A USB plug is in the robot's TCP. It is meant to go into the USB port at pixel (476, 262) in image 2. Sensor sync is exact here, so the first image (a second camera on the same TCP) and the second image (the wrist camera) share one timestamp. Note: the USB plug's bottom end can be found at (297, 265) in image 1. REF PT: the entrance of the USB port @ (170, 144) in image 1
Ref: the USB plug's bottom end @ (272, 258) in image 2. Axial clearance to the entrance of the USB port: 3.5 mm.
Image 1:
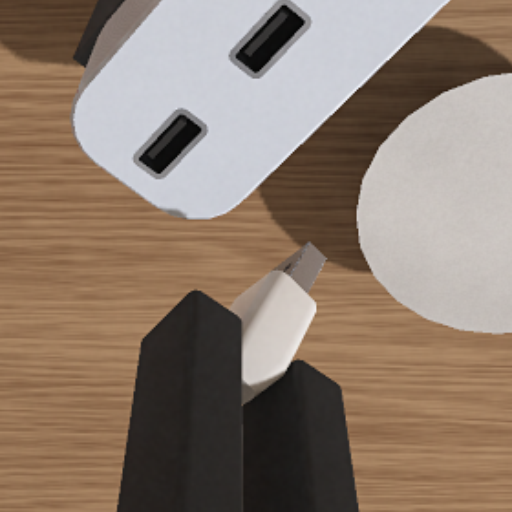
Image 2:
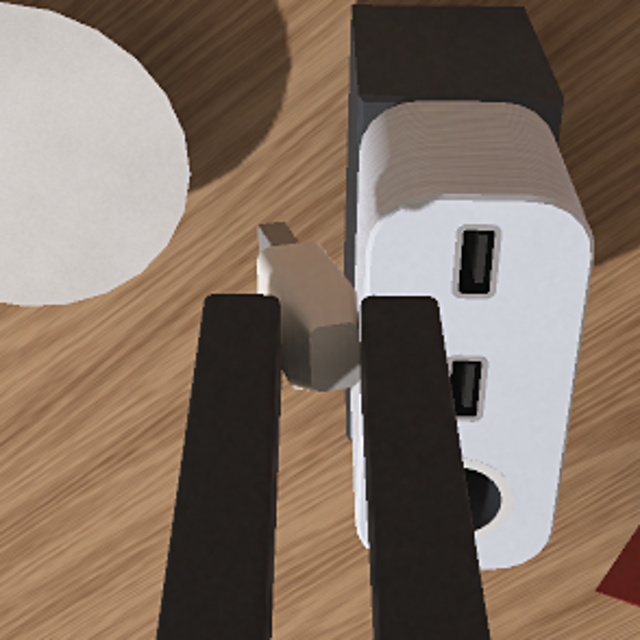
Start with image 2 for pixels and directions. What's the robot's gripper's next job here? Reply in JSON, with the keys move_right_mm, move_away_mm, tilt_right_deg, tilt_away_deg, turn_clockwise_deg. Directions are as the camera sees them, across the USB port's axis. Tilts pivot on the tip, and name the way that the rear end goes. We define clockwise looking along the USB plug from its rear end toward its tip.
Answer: {"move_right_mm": 32.5, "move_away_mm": 5.9, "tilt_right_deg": -17, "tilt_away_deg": 13, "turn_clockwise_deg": 1}
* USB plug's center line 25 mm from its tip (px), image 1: (248, 351)
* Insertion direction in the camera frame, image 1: [0.07, -0.45, 0.89]
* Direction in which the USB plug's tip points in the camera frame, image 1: [0.42, -0.42, 0.80]
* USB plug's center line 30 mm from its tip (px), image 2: (325, 341)
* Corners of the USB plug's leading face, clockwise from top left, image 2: (257, 224), (284, 220), (288, 291), (261, 295)
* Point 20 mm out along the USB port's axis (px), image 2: (494, 346)
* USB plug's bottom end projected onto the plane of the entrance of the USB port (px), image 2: (273, 244)
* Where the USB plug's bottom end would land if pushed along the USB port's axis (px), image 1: (296, 254)
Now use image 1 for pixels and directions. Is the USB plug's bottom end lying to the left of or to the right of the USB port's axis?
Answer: Right
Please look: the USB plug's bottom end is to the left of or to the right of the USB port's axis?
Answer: Right
